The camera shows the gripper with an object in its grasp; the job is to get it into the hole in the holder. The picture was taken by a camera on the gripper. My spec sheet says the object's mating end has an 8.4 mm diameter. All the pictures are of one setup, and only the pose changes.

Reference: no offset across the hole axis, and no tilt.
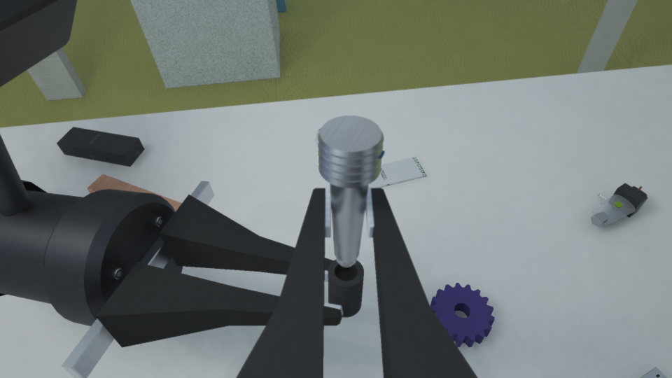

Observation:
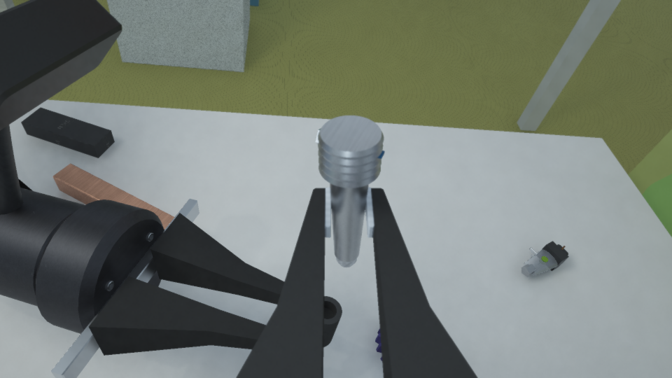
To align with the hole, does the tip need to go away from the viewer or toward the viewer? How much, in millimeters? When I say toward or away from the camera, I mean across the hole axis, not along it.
Away, 2.5 mm

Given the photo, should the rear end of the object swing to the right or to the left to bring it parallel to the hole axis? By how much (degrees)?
Right, 11°

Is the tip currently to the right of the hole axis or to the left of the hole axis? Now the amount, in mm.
Right, 1.0 mm
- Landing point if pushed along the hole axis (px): [327, 315]

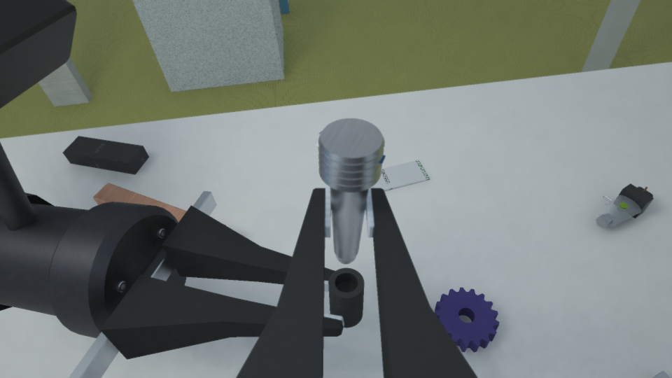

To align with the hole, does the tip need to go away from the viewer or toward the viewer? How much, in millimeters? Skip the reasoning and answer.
Toward, 4.7 mm

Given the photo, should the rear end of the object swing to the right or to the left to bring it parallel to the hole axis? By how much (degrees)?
Left, 2°

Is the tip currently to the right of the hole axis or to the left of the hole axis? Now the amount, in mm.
Left, 0.2 mm
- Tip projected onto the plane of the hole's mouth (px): [345, 273]

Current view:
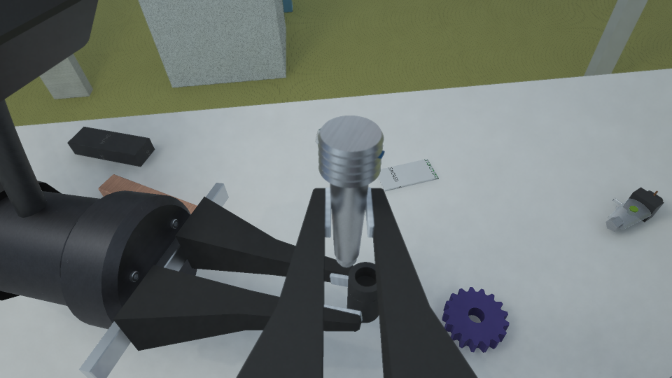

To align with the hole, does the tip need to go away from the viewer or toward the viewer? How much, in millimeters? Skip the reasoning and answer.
Toward, 2.1 mm

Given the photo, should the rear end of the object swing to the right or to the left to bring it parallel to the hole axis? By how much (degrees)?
0°

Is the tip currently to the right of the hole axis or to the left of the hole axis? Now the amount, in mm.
Left, 8.5 mm
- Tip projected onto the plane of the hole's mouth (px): [346, 270]

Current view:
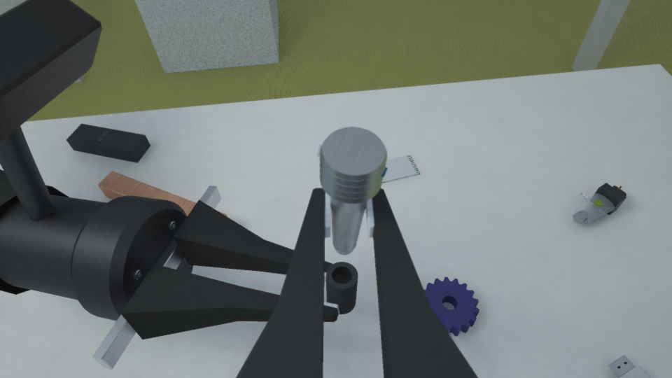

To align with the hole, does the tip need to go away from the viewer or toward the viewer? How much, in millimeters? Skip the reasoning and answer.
Away, 4.6 mm

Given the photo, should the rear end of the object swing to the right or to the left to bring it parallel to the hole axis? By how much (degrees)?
Left, 2°

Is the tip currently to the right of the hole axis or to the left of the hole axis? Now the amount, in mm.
Right, 0.3 mm
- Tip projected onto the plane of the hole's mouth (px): [342, 283]
